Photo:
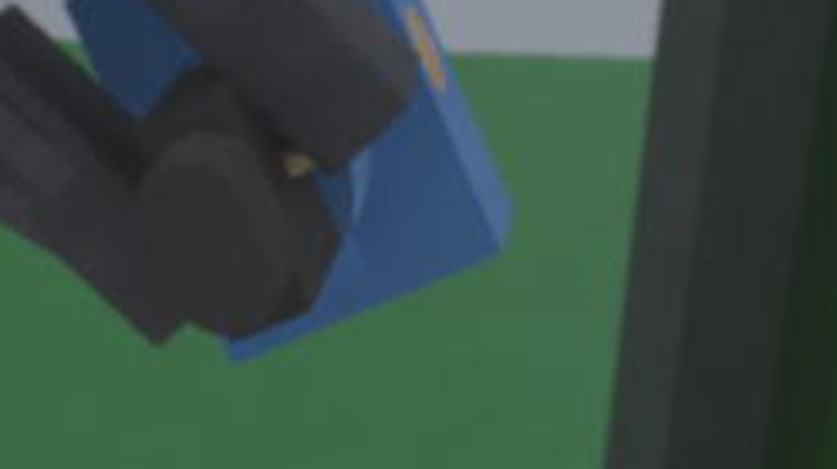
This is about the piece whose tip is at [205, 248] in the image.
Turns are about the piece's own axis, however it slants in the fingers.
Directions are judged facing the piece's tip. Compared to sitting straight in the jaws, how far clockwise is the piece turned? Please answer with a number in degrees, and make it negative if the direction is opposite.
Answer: 20.7
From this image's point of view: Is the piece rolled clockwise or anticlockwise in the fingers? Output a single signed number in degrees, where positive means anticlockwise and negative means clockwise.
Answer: -20.7
